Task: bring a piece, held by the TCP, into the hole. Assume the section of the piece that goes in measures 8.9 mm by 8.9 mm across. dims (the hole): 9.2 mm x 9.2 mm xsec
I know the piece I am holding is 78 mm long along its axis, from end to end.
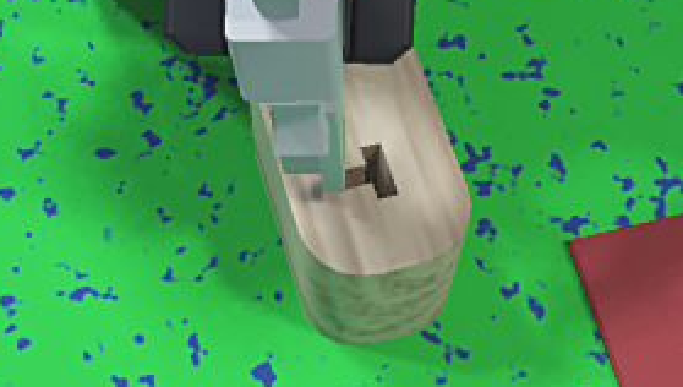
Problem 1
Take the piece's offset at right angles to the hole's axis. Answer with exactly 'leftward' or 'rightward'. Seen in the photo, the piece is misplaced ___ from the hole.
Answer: leftward
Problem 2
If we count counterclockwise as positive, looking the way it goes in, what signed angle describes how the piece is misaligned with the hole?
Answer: -18°
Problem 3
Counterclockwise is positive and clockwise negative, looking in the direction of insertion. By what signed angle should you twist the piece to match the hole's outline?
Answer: +18°
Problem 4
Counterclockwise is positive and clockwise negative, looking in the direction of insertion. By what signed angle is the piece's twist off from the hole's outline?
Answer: -18°
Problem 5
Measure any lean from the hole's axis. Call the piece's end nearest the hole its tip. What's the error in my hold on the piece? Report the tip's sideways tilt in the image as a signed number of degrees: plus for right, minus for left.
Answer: 4°
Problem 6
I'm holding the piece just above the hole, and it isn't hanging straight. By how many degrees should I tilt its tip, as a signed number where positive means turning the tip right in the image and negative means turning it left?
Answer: -4°
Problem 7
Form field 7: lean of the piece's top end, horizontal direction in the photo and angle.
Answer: Left, 4°
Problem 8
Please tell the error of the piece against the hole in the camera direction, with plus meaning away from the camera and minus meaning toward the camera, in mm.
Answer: -2 mm
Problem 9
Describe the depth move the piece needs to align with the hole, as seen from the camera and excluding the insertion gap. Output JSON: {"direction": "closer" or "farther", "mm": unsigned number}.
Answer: {"direction": "farther", "mm": 2}
